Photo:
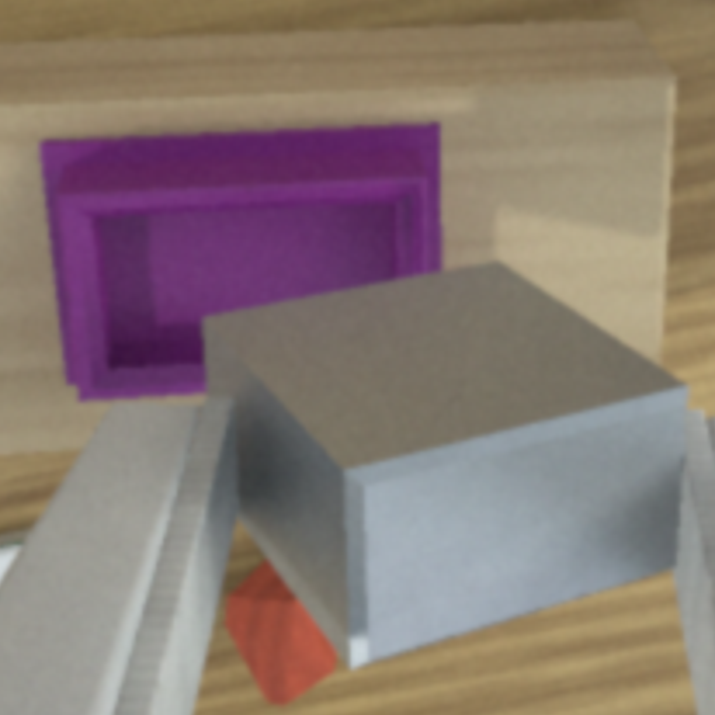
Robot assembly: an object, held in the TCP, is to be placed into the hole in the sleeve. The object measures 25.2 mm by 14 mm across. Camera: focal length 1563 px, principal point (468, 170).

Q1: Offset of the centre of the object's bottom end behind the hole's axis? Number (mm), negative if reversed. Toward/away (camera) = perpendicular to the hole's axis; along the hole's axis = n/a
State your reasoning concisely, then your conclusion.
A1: Leading end at (355, 365), hole at (249, 293)
Gap along the axis ≈ 13.7 mm
Pushed straight in, it lands at (345, 287)
Its miss has a component of 1.2 px away from the viewer
Scale that way ≈ 10.19 px/mm
Offset = 1.2 / 10.19 = 0.1 mm
Final answer: 0.1
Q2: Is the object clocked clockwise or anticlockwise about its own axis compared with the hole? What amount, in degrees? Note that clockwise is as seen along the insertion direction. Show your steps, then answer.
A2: Across its leading end, its midline runs from (215, 395) to (483, 337)
Matched to the hole, that would run from (215, 398) to (483, 334)
So it's rolled about 1° clockwise
Final answer: 1° clockwise
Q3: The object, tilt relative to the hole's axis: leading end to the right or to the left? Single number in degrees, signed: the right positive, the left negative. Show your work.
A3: Leading end at (355, 365)
20 mm back along its center line: (471, 472)
If it were straight, that would be at (372, 510)
The difference has a component of 101.4 px to the right
At about 14.52 px/mm, that's 101.4 / 14.52 = 7.0 mm
Its back end leans asin(7.0 / 20) = 20° that way, so its leading end points to the left
Final answer: -20
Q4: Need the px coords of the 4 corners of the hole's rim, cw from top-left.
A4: (90, 223), (396, 208), (399, 358), (106, 376)
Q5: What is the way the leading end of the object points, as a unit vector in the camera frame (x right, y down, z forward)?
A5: [-0.46, -0.27, 0.85]
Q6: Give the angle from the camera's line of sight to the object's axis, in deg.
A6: 33
